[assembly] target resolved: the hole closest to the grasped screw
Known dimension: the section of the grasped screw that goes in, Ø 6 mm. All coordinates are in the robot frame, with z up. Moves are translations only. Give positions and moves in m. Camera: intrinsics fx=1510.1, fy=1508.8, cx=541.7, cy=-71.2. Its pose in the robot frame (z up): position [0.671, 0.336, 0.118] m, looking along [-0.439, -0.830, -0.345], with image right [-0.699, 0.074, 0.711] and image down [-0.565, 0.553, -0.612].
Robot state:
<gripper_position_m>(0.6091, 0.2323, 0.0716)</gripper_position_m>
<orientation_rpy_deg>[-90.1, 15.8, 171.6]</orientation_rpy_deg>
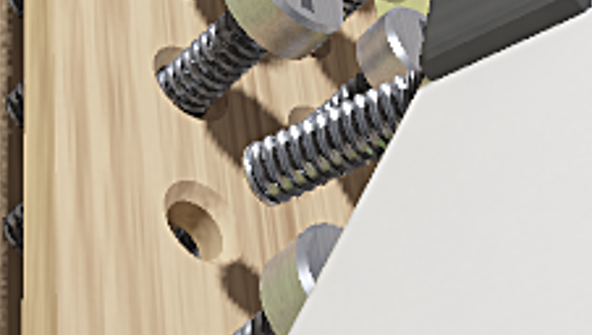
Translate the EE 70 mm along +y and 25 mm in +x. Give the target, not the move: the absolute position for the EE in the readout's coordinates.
(0.6341, 0.3023, 0.0716)
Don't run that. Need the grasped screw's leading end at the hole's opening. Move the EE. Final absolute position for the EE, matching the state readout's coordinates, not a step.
(0.6077, 0.2293, 0.0616)
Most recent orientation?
[-90.1, 15.8, 171.6]
